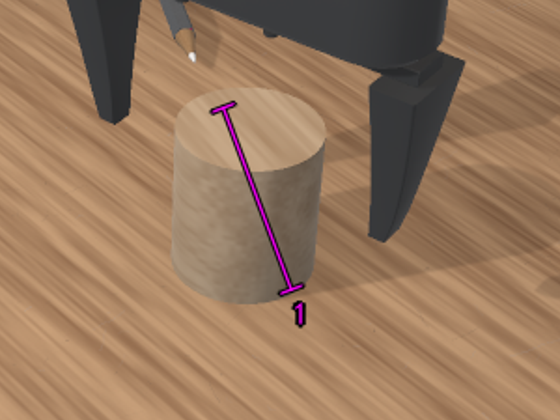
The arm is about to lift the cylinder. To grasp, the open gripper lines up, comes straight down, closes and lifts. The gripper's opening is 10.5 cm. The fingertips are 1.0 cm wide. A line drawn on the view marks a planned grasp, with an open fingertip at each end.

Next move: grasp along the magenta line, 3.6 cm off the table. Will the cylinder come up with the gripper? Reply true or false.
true
